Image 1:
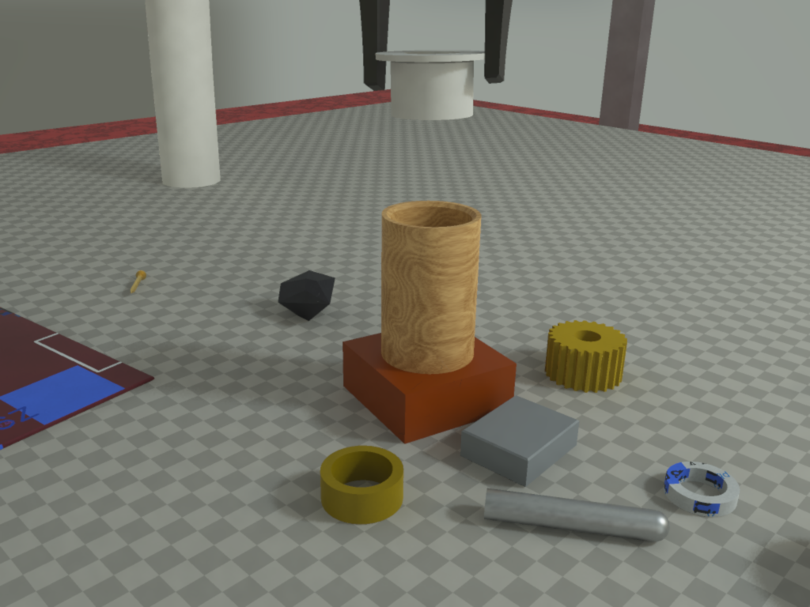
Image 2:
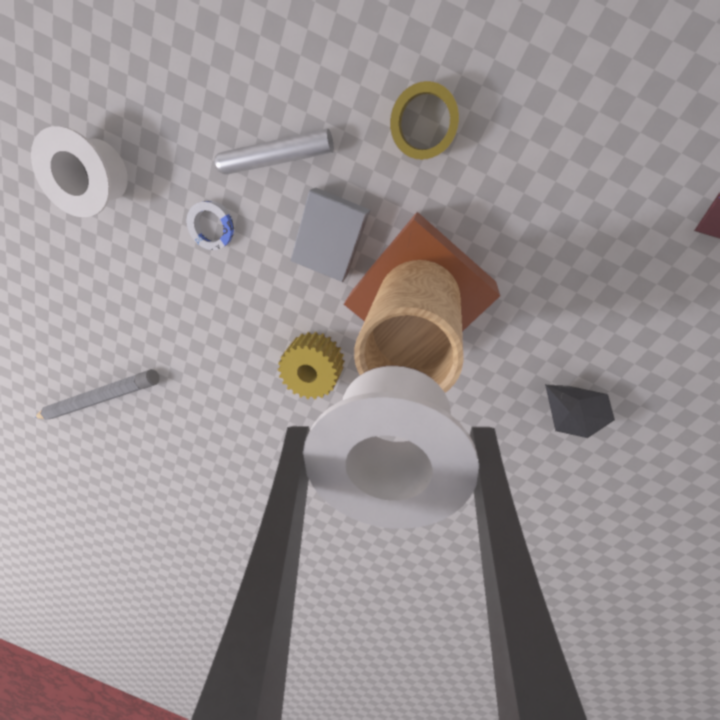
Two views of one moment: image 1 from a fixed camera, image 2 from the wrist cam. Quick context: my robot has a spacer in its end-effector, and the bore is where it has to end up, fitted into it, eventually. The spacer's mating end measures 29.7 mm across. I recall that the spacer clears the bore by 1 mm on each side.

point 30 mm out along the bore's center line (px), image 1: [433, 135]
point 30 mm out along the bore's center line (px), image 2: [398, 405]
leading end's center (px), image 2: [395, 413]
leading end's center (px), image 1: [432, 114]
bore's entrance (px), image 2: [407, 358]
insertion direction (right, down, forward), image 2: [0.19, -0.47, 0.86]
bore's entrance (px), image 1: [431, 213]

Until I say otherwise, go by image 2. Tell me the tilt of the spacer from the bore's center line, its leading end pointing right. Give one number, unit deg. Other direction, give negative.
-2

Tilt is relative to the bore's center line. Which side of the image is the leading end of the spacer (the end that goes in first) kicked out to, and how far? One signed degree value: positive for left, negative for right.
2°
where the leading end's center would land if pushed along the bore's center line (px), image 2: [407, 350]
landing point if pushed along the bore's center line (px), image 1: [429, 215]
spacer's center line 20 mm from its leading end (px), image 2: [388, 464]

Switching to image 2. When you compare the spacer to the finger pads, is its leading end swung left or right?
right

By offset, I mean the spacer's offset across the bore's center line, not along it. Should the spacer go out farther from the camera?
Yes

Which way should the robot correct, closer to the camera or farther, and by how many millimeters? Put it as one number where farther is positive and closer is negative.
+3.0 mm

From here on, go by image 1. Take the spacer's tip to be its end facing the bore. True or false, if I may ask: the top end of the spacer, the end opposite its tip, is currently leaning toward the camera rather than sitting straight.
False

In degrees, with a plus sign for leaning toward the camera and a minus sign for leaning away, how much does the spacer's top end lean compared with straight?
-2°

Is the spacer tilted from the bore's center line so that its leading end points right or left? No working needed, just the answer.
right

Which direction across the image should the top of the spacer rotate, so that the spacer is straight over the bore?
Right

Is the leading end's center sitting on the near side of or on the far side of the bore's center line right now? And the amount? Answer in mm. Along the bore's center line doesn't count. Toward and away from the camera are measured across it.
near side, 2.9 mm

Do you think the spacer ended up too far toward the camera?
Yes
